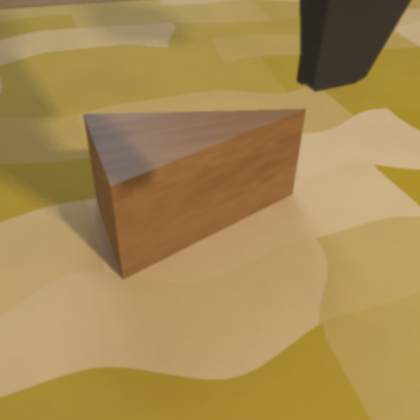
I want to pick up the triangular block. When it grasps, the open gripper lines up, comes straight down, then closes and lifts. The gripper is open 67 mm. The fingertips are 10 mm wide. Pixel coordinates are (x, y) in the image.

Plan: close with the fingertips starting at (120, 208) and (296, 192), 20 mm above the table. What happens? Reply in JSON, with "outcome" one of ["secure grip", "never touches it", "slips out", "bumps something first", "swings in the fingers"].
{"outcome": "bumps something first"}
